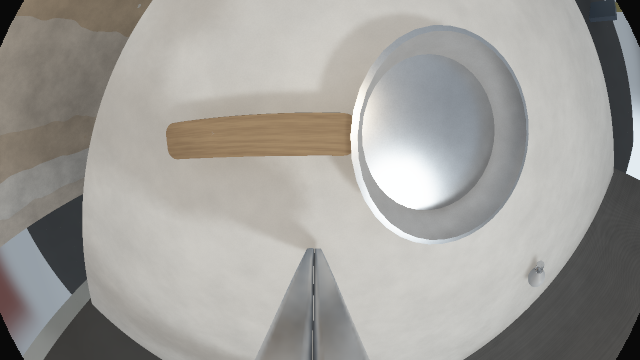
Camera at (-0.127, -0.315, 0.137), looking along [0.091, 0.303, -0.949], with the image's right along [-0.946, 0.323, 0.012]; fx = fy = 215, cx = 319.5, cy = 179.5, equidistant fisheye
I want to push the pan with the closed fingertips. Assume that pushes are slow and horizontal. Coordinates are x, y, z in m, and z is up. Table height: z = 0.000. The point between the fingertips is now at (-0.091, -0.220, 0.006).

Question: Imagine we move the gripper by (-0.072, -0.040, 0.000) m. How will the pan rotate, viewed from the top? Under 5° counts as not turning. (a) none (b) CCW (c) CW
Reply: a

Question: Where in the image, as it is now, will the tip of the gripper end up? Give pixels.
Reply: (396, 174)
